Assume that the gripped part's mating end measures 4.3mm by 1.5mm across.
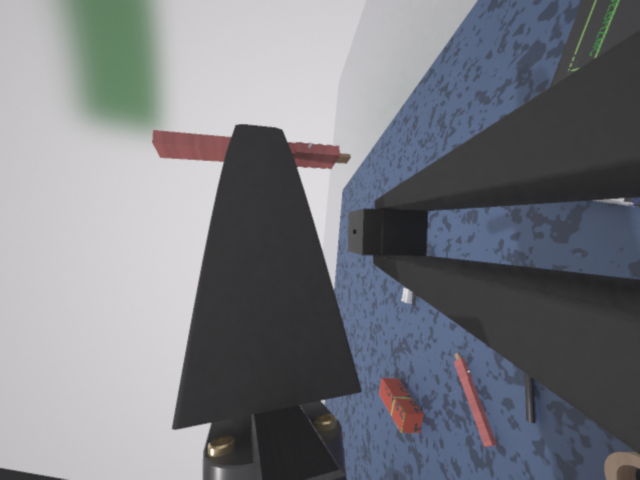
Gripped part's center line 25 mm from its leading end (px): (281, 153)
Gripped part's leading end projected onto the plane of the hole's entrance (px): (355, 159)
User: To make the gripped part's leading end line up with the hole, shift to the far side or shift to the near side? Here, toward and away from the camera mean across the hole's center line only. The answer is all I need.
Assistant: Near side
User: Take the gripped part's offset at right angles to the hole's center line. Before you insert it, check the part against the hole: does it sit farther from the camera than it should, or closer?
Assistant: Farther
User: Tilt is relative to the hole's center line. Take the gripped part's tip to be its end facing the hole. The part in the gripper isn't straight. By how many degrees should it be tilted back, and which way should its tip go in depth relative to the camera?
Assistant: 8°, tip toward the camera
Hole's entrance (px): (354, 231)
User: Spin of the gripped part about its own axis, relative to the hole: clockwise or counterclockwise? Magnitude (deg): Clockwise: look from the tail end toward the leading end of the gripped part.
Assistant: Hard to tell from this view: somewhere between 13° clockwise and 27° counterclockwise. A closer look or another angle would help.
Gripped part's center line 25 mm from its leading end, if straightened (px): (280, 154)
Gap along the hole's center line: 2.7 mm
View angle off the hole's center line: 73°
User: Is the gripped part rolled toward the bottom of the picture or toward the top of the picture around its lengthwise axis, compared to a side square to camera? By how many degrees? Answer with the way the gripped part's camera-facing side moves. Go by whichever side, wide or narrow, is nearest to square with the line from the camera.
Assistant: Unclear from this view: probably between 61° up and 22° up. A closer look or another angle would help.
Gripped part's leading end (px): (348, 159)
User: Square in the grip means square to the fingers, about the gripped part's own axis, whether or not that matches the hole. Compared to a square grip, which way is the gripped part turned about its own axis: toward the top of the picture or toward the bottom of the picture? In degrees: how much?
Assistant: Unclear from this view: somewhere between 11° up and 28° down. A closer look or another angle would help.
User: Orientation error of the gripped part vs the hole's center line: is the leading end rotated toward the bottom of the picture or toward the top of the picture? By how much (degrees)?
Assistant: Up, 1°
